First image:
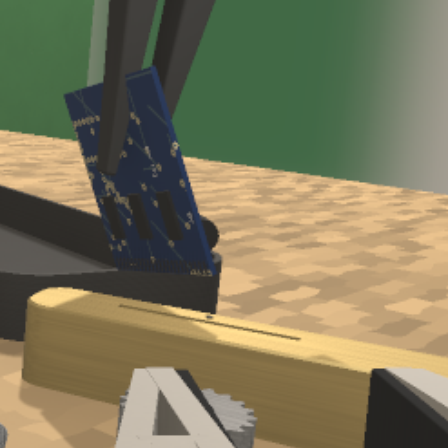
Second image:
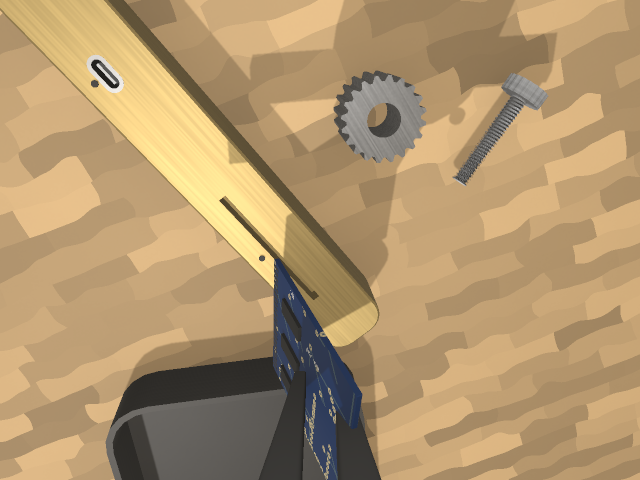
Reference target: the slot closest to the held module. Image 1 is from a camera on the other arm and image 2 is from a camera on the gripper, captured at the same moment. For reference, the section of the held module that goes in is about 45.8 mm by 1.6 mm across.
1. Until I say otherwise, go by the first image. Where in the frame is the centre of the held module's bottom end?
(163, 271)
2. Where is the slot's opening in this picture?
(205, 321)
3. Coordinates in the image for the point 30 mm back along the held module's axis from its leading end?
(131, 167)
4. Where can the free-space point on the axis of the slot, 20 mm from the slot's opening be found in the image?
(214, 245)
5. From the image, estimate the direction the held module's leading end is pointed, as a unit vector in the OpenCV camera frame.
[0.30, 0.95, 0.11]
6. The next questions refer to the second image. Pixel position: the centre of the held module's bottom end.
(275, 315)
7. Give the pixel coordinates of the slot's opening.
(271, 250)
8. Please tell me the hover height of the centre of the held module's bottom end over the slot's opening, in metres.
0.0084 m
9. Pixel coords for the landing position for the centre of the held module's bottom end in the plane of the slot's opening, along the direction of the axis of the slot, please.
(275, 302)
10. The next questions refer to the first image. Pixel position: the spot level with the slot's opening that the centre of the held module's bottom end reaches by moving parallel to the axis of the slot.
(160, 301)
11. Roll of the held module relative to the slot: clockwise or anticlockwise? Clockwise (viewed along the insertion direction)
clockwise
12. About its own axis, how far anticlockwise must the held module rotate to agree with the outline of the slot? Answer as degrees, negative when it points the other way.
39
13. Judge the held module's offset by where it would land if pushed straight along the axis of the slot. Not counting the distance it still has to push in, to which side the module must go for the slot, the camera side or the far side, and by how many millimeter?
To the camera side, 14.9 mm.
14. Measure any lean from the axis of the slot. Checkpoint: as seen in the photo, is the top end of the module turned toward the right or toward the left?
left
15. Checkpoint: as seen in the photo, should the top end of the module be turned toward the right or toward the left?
right
